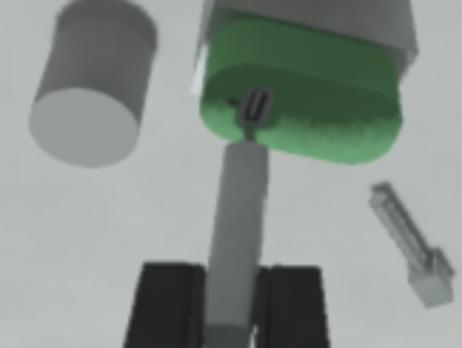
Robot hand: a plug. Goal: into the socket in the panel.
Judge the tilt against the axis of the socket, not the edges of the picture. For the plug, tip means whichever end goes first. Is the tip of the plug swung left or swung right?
It's swung right.
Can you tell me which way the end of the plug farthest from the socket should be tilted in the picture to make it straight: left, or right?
Right
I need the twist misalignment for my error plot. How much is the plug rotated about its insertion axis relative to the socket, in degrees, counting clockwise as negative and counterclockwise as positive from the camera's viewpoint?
14°
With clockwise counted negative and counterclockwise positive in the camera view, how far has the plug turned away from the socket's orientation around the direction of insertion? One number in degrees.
+14°
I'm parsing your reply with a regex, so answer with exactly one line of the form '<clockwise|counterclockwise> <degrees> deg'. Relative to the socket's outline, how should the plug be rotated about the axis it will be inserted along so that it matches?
clockwise 14 deg
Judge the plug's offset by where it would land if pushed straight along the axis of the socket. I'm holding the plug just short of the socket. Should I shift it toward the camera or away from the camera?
I should shift it toward the camera.
